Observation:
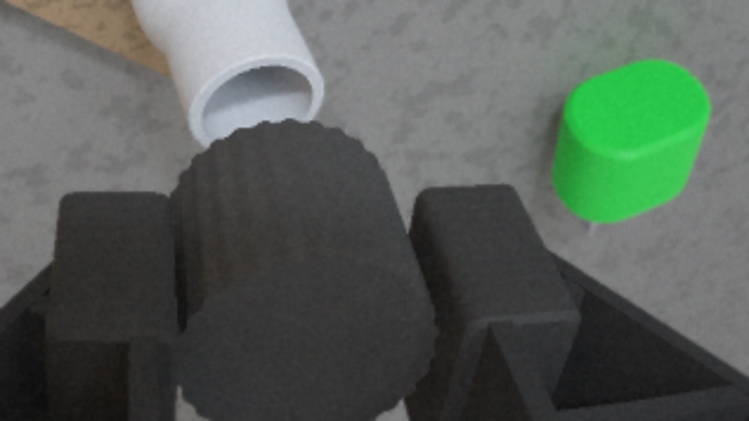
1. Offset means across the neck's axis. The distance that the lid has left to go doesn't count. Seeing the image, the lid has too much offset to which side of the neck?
The left
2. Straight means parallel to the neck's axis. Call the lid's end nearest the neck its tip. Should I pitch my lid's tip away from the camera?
No.
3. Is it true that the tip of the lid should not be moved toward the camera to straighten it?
No
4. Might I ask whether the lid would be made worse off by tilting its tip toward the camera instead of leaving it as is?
No
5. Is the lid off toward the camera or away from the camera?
toward the camera
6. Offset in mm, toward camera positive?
1.9 mm
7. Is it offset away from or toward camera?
Toward
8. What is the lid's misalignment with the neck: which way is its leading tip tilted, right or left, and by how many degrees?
Right, 6 degrees
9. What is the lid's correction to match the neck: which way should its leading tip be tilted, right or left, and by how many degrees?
Left, 6 degrees
